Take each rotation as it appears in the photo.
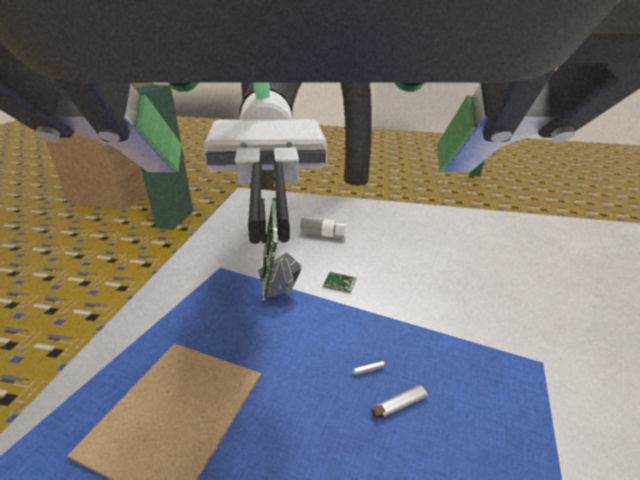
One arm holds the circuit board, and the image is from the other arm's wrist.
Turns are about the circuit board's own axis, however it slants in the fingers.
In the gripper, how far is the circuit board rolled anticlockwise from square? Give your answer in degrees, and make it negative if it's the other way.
-11.2
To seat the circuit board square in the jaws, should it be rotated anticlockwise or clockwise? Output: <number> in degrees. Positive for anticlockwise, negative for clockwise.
11.2
